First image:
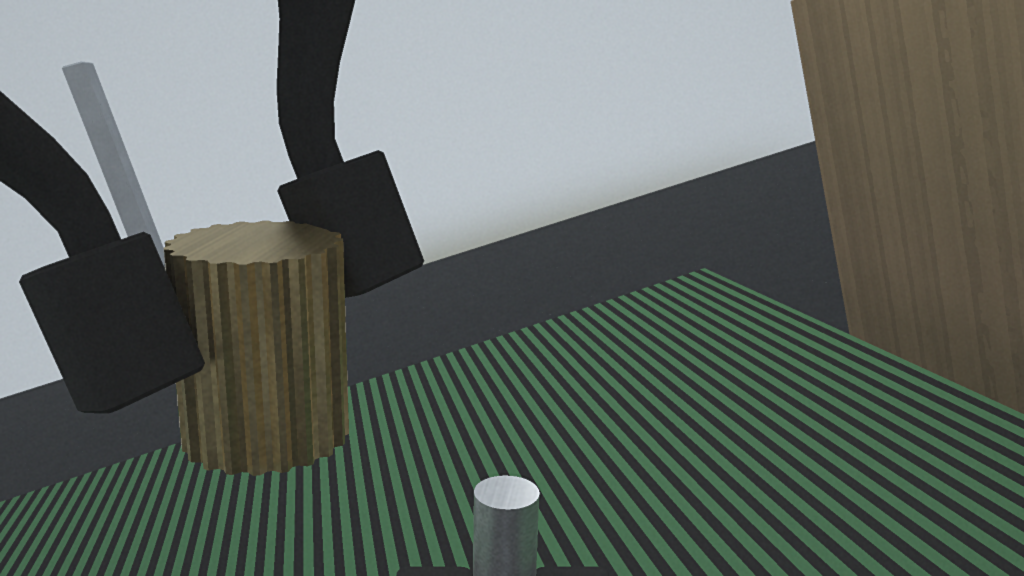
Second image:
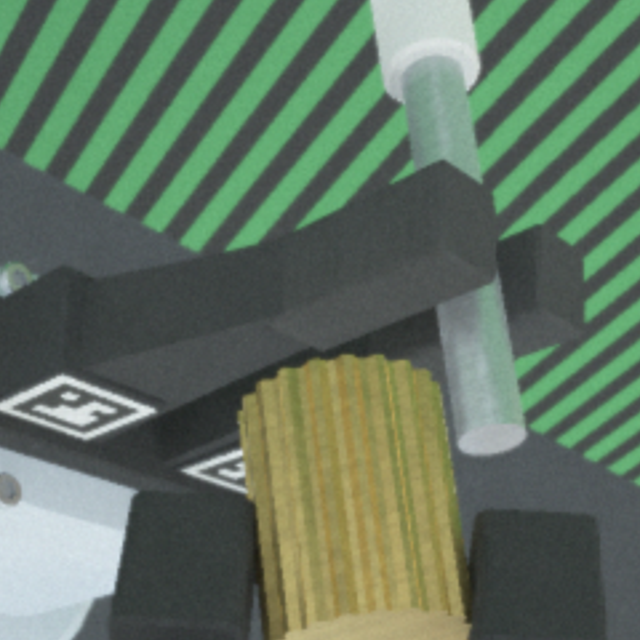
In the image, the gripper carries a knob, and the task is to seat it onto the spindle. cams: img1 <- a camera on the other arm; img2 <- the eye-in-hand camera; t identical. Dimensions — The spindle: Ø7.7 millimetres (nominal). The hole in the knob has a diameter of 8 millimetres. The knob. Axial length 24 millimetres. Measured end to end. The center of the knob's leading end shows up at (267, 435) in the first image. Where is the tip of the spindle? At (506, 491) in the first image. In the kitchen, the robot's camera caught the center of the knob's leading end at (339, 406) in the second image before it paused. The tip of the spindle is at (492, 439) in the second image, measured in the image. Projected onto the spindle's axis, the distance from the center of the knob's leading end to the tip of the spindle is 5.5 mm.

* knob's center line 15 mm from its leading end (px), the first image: (259, 315)
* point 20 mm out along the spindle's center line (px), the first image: (510, 331)
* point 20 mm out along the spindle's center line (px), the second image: (520, 608)
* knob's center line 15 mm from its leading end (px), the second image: (359, 554)
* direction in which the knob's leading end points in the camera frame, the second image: [-0.12, -0.95, 0.29]
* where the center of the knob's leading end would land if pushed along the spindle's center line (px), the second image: (333, 354)
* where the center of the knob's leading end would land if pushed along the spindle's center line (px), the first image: (269, 477)
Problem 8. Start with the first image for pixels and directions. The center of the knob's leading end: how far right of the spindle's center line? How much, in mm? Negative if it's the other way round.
-27.8
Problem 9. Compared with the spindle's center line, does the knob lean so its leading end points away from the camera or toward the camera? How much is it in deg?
0°
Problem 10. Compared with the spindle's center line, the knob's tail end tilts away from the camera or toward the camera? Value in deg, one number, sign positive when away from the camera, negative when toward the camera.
0
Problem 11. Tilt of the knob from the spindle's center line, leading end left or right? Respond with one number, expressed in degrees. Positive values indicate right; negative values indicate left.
0
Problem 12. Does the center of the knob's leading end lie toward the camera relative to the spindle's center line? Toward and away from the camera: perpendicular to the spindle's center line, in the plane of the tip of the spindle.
no
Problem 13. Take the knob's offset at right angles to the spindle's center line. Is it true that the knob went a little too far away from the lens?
Yes
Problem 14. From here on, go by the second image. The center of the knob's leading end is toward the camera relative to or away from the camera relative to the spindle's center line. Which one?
toward
